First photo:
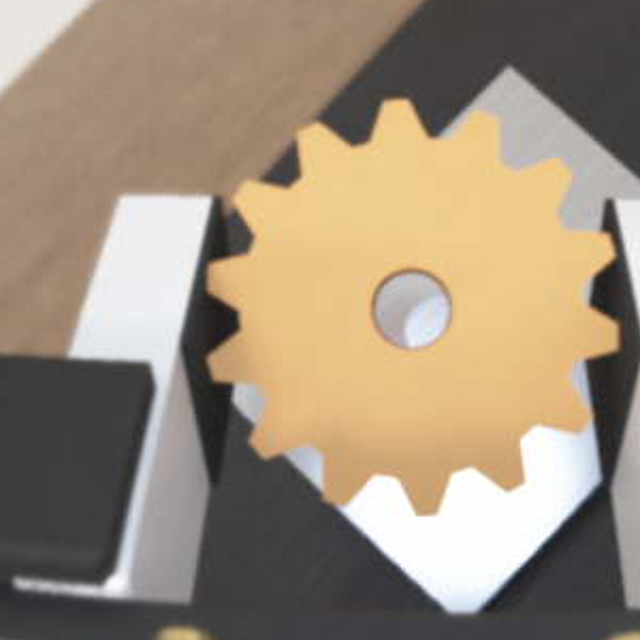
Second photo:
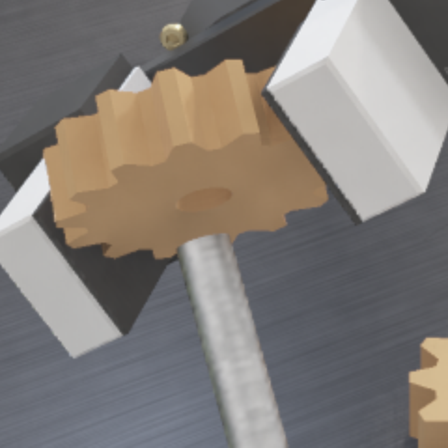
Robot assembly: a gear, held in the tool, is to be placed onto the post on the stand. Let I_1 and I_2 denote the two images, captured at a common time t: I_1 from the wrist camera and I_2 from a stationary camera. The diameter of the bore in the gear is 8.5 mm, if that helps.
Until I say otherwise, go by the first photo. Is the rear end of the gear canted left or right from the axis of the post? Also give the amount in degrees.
2.5° right
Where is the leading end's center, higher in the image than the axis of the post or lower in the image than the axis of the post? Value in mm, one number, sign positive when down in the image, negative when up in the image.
-1.5
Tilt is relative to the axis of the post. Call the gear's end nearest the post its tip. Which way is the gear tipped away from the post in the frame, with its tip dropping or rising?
rising
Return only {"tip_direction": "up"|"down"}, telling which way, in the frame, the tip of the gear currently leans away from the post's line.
{"tip_direction": "up"}
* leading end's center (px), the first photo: (411, 310)
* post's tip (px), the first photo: (440, 330)
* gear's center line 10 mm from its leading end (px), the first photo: (411, 309)
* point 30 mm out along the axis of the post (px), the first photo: (434, 282)
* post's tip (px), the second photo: (202, 242)
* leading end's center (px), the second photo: (204, 199)
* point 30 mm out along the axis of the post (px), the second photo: (152, 57)
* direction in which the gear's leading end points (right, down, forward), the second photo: [0.21, 0.85, -0.49]
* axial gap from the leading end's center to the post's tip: 5.5 mm
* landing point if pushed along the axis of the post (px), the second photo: (213, 235)
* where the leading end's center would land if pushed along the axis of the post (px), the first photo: (413, 317)
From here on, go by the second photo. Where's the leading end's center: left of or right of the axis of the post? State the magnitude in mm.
1.9 mm right
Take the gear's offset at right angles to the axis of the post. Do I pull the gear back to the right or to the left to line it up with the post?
left
